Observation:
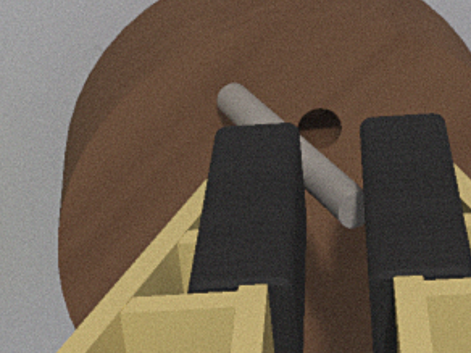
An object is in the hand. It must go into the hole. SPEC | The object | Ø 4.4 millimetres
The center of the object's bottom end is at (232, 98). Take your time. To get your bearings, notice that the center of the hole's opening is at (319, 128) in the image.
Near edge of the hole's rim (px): (314, 109)
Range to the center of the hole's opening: 18.0 cm
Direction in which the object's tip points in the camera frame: [-0.41, -0.36, 0.84]
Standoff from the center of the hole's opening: 1.7 mm
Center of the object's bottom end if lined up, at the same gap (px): (321, 133)
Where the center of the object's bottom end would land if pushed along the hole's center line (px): (231, 93)
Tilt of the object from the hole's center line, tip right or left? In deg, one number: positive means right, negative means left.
-17
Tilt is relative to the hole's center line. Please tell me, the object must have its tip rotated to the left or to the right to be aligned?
To the right.
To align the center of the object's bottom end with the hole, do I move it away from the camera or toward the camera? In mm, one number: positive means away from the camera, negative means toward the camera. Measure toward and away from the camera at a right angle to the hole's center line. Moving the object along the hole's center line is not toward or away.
+8.4
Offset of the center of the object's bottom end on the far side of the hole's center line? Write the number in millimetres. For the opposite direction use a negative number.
-8.4
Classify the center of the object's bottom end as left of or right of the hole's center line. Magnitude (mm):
Left, 10.2 mm
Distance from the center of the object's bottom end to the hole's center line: 13.2 mm
